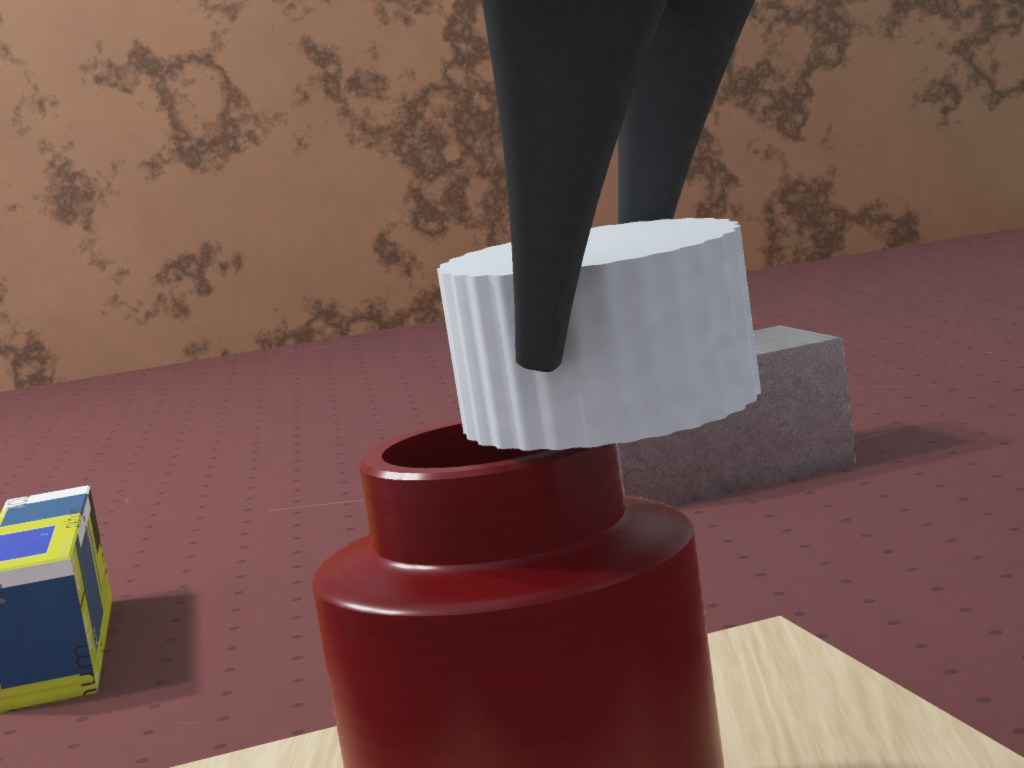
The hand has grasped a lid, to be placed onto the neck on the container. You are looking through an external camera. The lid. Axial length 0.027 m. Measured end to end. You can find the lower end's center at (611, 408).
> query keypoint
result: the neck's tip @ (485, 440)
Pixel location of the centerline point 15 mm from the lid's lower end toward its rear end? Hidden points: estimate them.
(598, 319)
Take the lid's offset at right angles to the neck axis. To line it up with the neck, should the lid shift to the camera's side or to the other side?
the other side
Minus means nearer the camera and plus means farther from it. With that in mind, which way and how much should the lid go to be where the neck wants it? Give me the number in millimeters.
+2.3 mm
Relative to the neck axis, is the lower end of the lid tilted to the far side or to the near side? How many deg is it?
1° to the far side
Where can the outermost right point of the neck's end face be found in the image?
(607, 422)
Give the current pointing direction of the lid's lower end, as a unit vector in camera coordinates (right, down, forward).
[0.15, 0.97, 0.20]
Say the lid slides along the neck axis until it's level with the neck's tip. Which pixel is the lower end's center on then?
(613, 424)
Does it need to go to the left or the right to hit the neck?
left
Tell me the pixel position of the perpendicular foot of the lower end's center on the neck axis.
(483, 424)
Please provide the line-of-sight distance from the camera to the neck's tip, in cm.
28.0 cm
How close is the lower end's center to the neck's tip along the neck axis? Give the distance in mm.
2.7 mm
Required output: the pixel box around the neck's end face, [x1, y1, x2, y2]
[364, 410, 607, 473]
